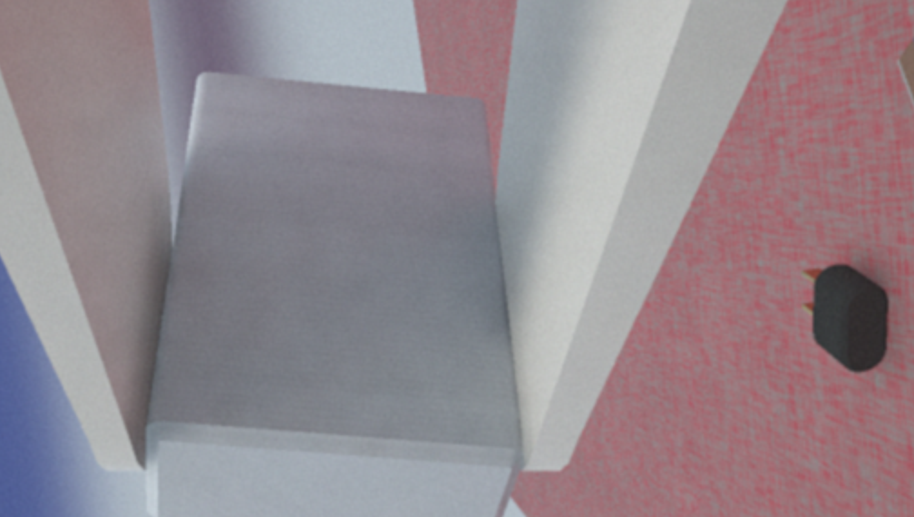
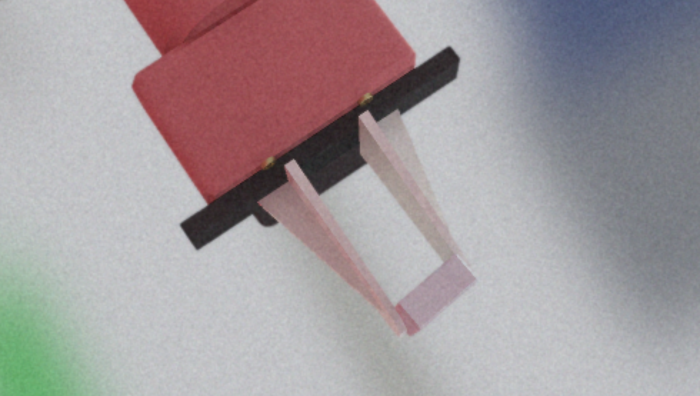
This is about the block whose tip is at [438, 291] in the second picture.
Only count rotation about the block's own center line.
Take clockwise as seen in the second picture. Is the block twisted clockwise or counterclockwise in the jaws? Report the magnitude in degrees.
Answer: Counterclockwise, 6 deg

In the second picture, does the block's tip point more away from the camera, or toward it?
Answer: Toward

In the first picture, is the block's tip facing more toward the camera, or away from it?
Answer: Away

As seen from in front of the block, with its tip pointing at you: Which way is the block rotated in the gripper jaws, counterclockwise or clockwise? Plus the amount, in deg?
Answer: Counterclockwise, 6 deg

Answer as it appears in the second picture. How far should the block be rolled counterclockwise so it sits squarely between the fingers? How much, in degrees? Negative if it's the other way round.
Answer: -6
